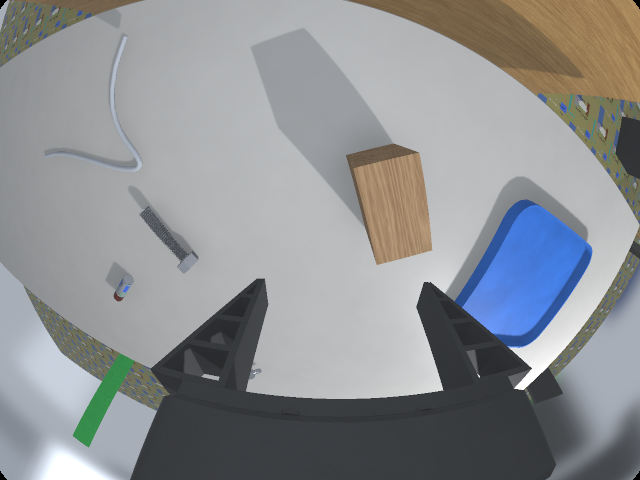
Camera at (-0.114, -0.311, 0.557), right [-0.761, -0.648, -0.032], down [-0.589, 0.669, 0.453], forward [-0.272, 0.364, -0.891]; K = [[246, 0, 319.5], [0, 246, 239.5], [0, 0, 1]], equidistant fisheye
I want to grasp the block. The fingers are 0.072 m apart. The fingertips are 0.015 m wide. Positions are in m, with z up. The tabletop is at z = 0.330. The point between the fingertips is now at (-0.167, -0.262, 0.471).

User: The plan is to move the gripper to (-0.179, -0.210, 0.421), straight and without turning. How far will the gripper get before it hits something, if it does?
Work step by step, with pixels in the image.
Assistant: Path of the gripper's tip: (345, 295) to (303, 300)
Height above the table: 0.141 m to 0.091 m
Nothing is in the way.
Answer: All the way
